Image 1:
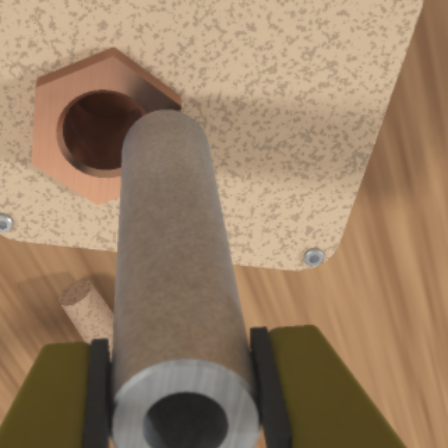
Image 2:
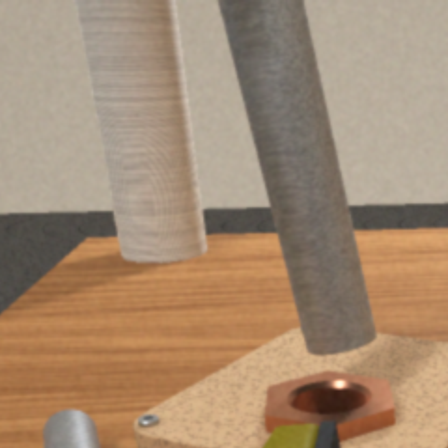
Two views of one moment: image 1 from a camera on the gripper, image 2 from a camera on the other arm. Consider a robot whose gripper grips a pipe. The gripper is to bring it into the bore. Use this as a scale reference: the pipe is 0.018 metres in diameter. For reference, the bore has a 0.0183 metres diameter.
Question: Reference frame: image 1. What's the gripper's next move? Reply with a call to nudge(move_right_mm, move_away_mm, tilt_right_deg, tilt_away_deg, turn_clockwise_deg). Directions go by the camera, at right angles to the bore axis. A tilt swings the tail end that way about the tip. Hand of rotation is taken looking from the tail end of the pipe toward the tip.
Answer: nudge(-12.9, 1.3, 0, 11, 0)
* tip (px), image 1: x=165, y=153
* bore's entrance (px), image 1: x=104, y=135
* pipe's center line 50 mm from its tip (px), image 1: x=173, y=261
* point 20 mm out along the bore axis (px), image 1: x=101, y=186
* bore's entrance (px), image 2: x=329, y=396
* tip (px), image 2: x=342, y=343
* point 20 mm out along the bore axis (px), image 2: x=324, y=317
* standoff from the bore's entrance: 9.3 mm
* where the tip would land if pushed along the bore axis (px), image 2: x=343, y=377
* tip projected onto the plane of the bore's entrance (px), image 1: x=165, y=131

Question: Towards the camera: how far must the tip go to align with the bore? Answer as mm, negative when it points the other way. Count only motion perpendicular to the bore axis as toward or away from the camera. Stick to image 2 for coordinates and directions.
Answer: 12.4
